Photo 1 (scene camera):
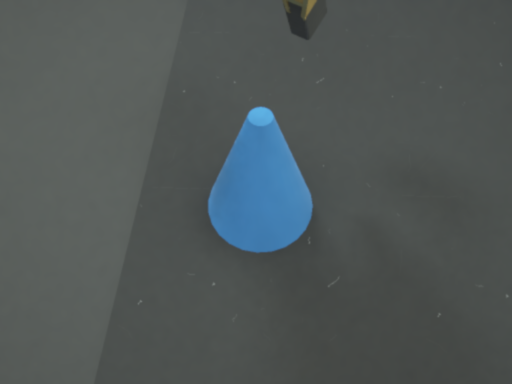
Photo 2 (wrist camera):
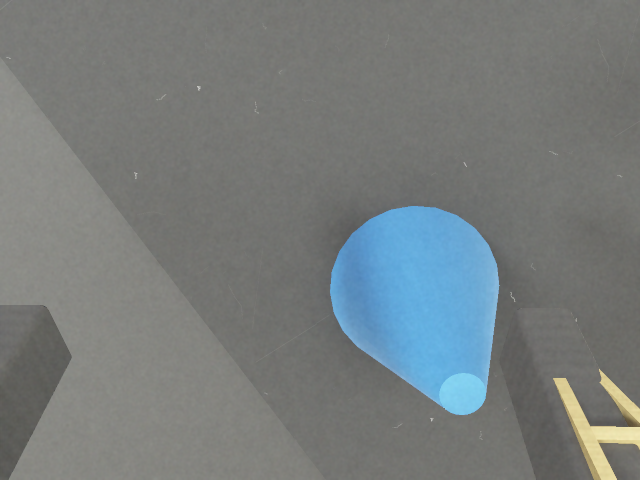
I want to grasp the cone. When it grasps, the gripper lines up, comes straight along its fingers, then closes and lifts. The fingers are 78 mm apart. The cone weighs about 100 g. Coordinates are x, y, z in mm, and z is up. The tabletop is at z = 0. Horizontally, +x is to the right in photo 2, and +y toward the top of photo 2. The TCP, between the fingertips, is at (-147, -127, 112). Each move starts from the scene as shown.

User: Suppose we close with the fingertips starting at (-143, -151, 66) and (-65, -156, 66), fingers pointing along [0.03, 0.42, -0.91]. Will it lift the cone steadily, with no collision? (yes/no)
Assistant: yes

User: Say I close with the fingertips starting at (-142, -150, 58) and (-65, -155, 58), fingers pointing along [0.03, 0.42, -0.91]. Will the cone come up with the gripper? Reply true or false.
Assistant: true

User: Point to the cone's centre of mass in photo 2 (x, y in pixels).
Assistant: (423, 310)

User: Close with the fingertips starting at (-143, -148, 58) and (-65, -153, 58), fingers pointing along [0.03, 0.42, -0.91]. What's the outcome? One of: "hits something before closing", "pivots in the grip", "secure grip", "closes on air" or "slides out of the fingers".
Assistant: secure grip

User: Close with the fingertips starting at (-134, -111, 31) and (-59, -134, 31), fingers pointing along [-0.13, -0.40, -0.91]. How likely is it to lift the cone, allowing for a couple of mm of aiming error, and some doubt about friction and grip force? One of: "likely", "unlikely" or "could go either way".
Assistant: unlikely

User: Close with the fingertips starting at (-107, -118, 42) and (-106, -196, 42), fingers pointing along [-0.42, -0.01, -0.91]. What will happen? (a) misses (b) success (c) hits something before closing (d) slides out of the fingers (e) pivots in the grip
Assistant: b
